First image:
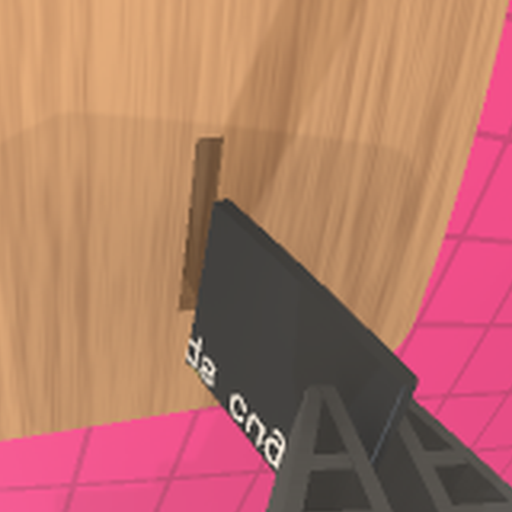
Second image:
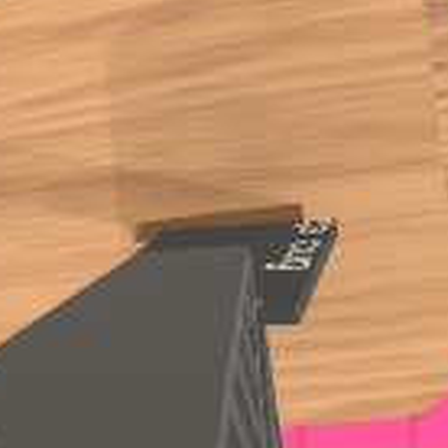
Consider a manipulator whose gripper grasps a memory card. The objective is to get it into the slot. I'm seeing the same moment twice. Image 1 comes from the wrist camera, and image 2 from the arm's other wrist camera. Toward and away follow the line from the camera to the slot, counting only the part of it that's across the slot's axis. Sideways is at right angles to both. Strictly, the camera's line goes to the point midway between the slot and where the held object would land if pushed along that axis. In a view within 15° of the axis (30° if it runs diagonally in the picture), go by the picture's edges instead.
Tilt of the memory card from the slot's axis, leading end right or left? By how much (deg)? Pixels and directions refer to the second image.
right, 7°
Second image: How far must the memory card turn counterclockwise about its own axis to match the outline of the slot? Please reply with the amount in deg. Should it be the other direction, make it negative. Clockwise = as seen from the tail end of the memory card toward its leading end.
3
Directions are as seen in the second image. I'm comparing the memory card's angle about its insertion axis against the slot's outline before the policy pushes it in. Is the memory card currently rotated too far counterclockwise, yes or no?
No.
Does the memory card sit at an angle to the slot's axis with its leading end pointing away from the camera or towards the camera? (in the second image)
away
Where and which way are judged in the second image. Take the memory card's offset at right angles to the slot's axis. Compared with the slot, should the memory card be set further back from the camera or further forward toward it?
Further back
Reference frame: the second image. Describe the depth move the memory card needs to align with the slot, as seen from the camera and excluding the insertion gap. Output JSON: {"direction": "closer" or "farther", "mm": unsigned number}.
{"direction": "farther", "mm": 2.9}
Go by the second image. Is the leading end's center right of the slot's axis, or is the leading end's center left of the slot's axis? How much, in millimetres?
right, 4.7 mm
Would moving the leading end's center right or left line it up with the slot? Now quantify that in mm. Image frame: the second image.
left, 4.7 mm
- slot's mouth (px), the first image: (200, 230)
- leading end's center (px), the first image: (205, 284)
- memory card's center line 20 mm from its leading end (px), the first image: (304, 392)
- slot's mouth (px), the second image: (214, 223)
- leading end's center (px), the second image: (249, 231)
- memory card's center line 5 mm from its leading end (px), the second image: (240, 241)
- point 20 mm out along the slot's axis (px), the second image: (182, 302)
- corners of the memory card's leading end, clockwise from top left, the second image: (163, 228), (337, 218), (338, 233), (166, 243)
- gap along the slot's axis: 3.5 mm
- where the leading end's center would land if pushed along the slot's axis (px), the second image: (253, 219)
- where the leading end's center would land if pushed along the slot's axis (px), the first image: (195, 267)
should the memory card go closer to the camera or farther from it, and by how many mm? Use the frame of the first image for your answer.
closer to the camera, 4.9 mm
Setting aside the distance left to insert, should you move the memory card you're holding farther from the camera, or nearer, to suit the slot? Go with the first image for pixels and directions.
Nearer
